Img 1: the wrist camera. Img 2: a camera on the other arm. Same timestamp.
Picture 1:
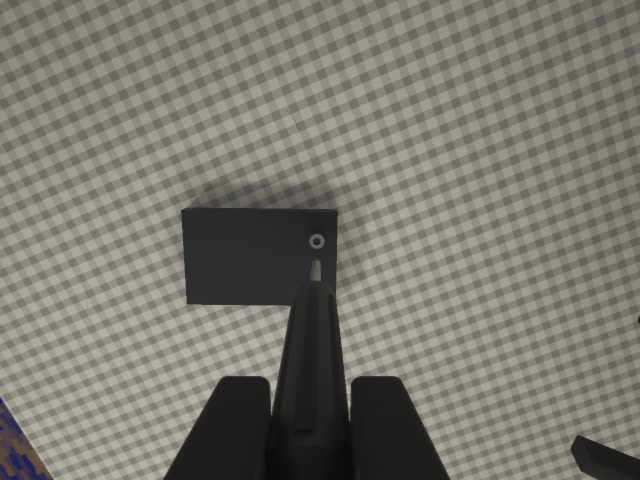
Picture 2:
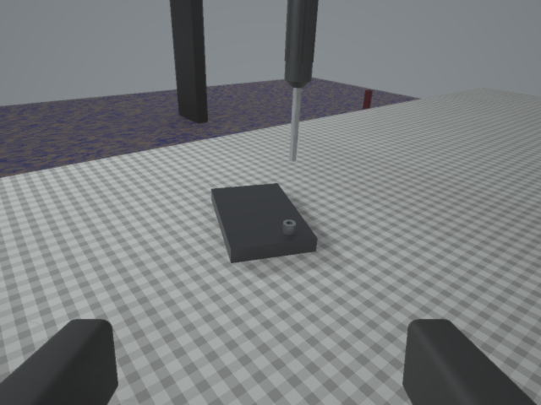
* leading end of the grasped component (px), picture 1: [316, 263]
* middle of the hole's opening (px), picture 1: [316, 241]
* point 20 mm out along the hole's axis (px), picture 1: [316, 253]
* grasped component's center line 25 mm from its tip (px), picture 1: [315, 287]
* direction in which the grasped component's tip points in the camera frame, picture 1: [0.00, -0.22, 0.98]
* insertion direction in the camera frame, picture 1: [0.00, -0.22, 0.98]
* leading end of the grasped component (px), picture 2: [292, 160]
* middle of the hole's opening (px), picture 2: [289, 222]
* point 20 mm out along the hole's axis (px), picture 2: [291, 186]
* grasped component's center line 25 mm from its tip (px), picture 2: [296, 105]
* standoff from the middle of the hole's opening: 32.8 mm
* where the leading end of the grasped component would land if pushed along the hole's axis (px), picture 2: [288, 222]
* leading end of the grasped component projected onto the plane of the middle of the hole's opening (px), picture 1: [316, 242]
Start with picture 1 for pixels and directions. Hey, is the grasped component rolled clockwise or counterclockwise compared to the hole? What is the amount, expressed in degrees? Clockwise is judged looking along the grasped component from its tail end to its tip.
Unclear from this view: somewhere between 7° clockwise and 23° counterclockwise. I'd look again from closer, or from another side.
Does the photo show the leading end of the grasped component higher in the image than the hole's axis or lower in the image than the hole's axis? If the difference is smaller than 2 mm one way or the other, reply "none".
none
